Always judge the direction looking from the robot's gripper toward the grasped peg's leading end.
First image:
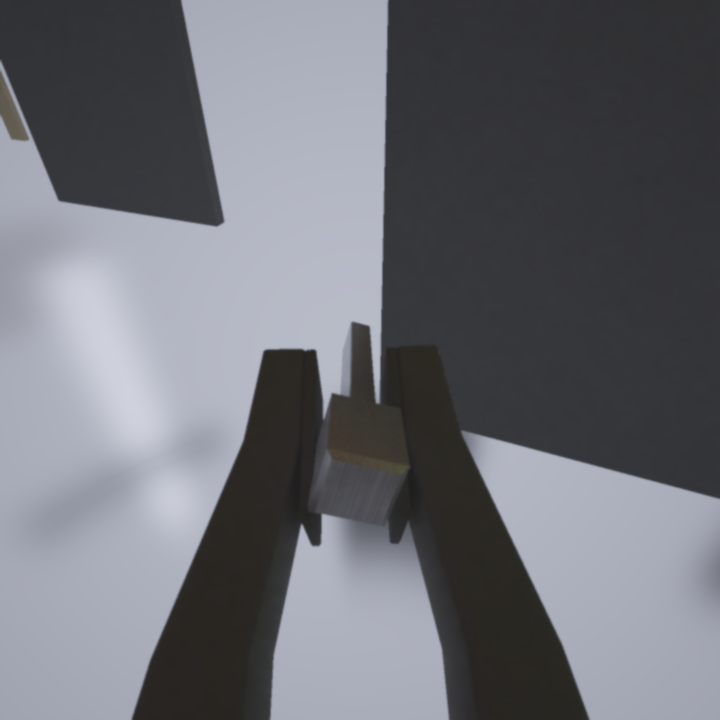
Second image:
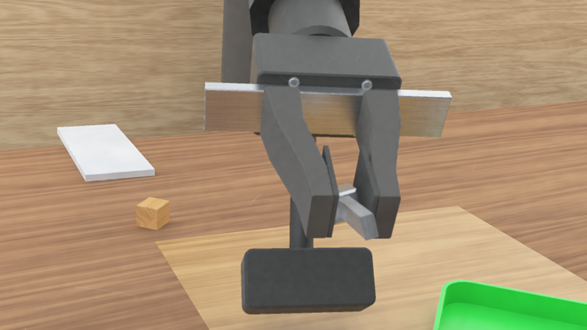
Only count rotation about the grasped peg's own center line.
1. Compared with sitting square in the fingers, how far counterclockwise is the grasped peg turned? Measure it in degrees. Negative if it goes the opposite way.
-16

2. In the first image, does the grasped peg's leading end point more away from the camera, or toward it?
away

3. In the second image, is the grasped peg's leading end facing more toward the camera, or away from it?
toward
